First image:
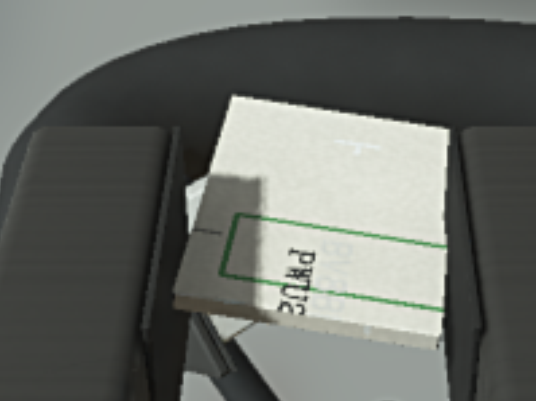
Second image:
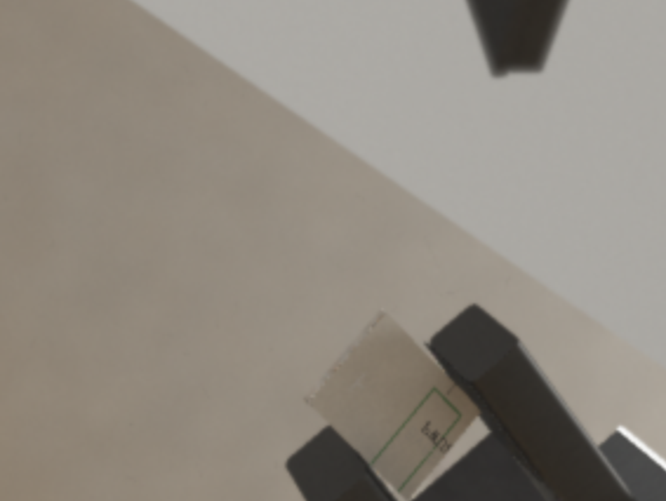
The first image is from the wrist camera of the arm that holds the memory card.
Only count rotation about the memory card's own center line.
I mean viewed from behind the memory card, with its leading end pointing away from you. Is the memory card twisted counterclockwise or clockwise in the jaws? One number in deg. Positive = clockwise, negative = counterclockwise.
6
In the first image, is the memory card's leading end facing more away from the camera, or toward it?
Away
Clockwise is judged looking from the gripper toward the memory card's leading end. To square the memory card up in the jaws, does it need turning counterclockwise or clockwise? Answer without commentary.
Counterclockwise
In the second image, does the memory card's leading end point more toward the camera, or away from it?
Toward
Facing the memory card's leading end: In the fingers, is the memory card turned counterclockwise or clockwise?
Counterclockwise
